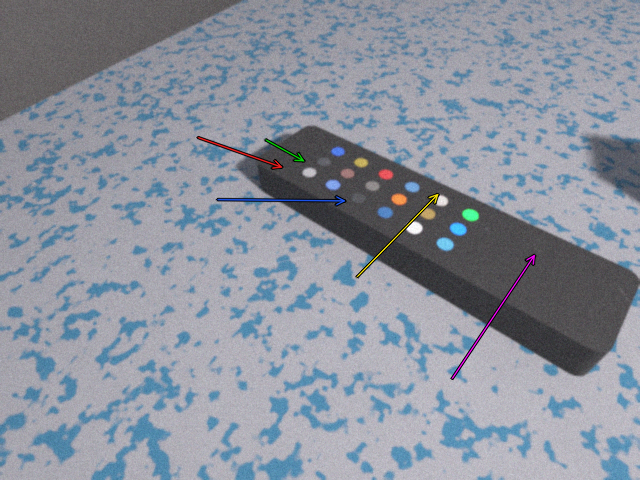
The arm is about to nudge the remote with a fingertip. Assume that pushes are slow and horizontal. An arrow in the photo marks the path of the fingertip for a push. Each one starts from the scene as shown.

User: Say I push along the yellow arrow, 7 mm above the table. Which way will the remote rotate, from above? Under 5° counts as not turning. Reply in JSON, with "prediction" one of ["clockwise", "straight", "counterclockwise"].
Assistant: {"prediction": "clockwise"}

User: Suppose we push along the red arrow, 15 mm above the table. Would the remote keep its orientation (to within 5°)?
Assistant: Yes
